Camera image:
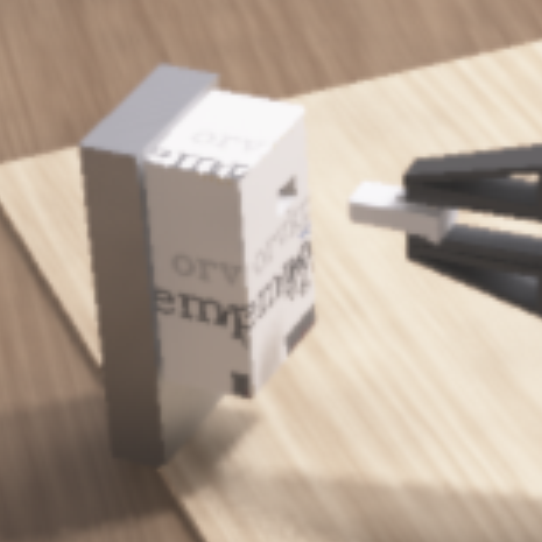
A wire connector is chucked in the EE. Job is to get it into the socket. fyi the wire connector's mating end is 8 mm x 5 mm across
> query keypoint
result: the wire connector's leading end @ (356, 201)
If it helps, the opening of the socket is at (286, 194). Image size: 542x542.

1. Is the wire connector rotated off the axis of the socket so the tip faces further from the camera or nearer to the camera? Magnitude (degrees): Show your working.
If it were straight, the wire connector would be seen about 68° from end-on
It's seen about 69° from end-on
Its back end leans 69 - 68 = 1° further from the camera, so its tip points nearer to the camera
So: nearer, 1°

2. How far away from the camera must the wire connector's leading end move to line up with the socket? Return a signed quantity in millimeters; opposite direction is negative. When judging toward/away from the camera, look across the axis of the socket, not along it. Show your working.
Tip at (356, 201), socket at (286, 194)
Gap along the axis ≈ 13.3 mm
Pushed straight in, it lands at (293, 189)
Its miss has a component of 5.1 px further from the camera
Scale that way ≈ 2.04 px/mm
Offset = 5.1 / 2.04 = 2.5 mm
So: -2.5
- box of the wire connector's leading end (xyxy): [347, 180, 364, 223]
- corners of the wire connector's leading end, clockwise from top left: (363, 180), (364, 202), (348, 223), (347, 200)
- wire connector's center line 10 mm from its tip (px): (404, 210)
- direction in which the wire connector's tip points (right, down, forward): [-0.91, -0.20, 0.36]
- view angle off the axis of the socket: 67°
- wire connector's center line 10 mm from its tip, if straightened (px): (404, 210)
